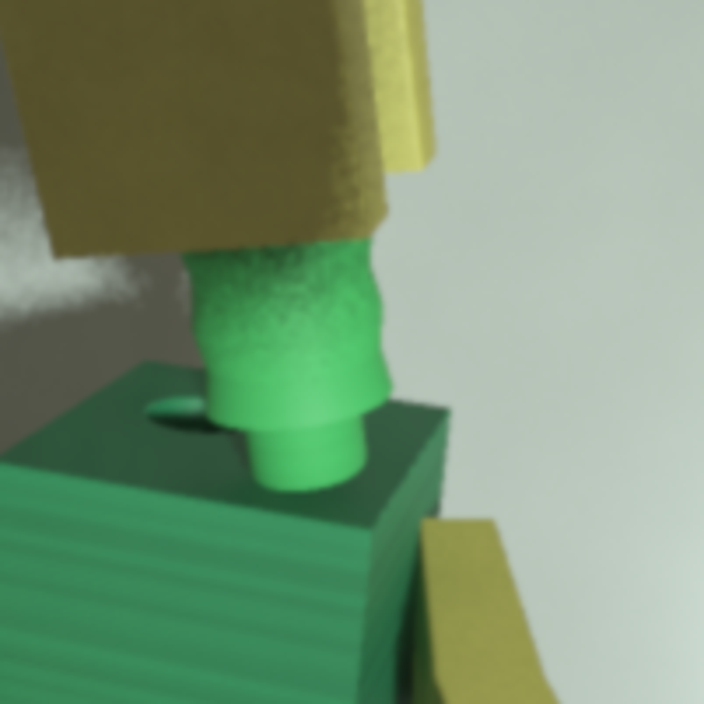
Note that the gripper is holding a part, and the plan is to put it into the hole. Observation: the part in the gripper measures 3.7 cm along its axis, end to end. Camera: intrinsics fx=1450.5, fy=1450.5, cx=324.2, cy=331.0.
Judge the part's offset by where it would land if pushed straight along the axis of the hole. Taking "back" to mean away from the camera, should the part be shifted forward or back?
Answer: back
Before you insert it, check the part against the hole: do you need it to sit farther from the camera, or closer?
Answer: Farther
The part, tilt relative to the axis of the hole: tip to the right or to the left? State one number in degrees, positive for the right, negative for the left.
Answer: 12
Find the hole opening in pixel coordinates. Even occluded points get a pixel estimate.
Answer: (201, 414)
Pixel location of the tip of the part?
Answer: (308, 467)
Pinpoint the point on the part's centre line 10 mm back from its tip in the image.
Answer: (292, 352)
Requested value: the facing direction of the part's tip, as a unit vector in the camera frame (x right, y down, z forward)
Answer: [0.13, 0.95, 0.29]
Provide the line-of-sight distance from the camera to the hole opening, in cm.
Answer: 13.5 cm
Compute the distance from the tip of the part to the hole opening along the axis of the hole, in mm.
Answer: 1.1 mm
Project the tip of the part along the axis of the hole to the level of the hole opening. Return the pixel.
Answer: (307, 479)
